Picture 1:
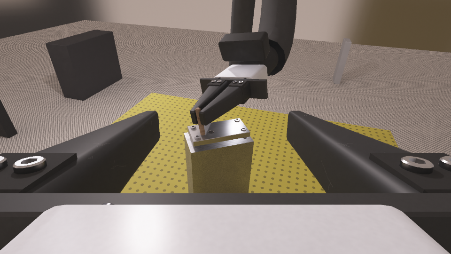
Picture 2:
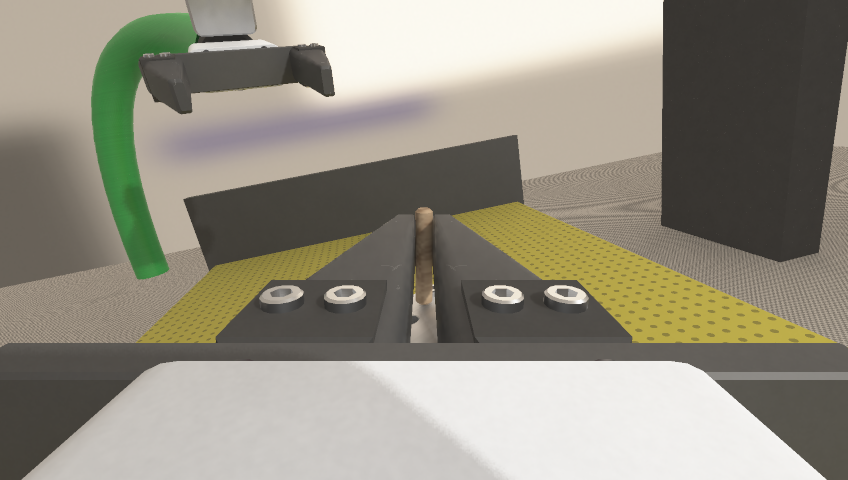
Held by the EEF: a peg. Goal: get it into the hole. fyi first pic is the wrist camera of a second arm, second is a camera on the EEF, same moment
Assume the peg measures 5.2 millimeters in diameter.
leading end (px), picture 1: (203, 134)
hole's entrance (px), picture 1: (211, 132)
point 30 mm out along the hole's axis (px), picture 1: (210, 106)
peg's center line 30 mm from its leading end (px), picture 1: (197, 108)
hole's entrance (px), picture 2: (409, 319)
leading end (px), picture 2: (424, 302)
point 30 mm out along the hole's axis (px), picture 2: (388, 222)
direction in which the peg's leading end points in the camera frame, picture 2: [0.00, 0.96, 0.28]
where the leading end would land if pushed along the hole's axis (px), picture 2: (424, 303)
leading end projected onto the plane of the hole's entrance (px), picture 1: (203, 135)

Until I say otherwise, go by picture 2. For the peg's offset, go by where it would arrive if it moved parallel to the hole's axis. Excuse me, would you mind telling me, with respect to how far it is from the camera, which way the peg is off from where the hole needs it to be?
Too far from the camera

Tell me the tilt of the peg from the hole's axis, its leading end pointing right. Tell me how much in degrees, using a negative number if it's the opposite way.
-10

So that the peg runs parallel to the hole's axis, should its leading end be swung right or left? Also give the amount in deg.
right, 10°

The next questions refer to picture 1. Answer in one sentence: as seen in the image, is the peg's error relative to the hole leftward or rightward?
Its error is leftward.
